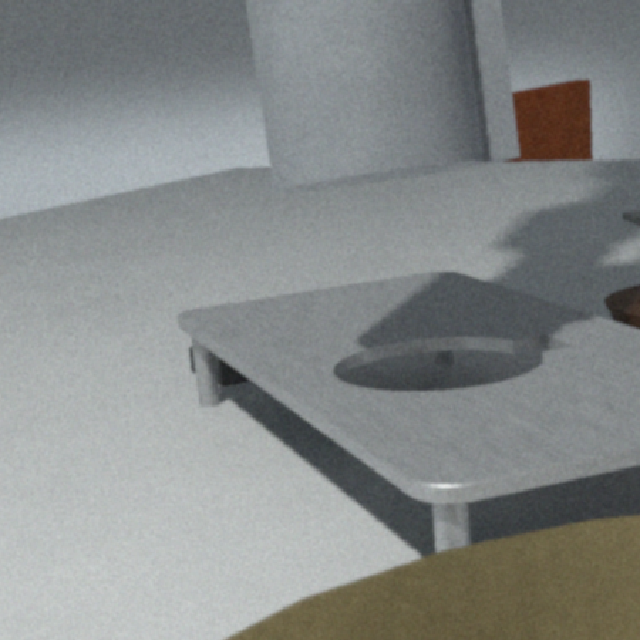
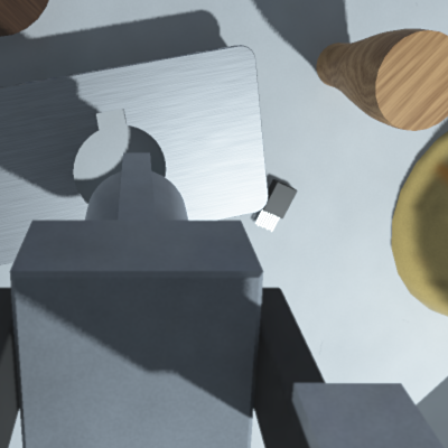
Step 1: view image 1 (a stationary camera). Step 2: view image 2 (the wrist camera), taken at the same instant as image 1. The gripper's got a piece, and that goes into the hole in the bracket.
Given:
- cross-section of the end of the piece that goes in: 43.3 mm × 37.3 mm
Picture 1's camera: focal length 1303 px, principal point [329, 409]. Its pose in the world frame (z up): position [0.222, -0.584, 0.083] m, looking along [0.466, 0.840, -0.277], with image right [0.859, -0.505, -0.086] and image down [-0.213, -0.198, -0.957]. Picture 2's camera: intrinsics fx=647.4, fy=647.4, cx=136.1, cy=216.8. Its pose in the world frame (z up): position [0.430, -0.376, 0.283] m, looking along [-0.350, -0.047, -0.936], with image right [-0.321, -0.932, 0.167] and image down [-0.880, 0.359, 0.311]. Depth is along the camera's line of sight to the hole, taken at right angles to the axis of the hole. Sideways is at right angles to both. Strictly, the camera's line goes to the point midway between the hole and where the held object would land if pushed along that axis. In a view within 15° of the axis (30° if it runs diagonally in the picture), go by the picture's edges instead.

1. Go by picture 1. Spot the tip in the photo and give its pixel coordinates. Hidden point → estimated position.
[378, 177]
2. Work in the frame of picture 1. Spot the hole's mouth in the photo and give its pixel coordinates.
[438, 362]
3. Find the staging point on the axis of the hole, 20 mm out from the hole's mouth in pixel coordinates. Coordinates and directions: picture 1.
[431, 255]
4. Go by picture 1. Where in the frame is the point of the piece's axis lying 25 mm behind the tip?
[358, 33]
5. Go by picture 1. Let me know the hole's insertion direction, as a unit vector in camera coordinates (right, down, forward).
[0.09, 0.96, 0.28]
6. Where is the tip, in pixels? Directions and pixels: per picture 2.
[136, 217]
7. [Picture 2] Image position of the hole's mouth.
[120, 171]
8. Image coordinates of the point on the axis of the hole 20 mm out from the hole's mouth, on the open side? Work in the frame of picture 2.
[127, 183]
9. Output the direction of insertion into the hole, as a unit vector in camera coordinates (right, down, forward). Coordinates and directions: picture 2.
[-0.17, -0.31, 0.94]
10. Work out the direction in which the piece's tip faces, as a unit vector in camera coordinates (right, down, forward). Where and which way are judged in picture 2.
[0.00, -0.34, 0.94]
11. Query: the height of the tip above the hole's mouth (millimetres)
35.1 mm
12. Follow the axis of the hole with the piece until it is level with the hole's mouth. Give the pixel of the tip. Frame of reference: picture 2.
[122, 191]
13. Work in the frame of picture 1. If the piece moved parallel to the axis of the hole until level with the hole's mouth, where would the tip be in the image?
[393, 369]
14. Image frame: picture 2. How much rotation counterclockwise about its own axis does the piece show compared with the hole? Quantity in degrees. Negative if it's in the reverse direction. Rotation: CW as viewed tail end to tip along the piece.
-9
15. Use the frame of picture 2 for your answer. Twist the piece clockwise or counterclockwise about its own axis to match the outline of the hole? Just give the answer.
Counterclockwise
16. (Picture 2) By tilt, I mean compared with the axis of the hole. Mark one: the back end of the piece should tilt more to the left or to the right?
right
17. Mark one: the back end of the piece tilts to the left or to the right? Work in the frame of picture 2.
left
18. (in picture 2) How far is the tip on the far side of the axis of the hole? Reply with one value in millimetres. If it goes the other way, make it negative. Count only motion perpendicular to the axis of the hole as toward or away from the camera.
8.3
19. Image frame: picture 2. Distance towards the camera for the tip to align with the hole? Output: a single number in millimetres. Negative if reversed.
8.3
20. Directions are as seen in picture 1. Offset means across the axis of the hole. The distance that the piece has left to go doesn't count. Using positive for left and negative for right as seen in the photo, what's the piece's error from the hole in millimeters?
+8.4 mm
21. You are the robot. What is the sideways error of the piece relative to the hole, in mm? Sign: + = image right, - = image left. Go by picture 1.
-8.4 mm
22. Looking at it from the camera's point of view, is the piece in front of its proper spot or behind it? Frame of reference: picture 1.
front
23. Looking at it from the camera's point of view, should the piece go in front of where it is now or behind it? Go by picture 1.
behind
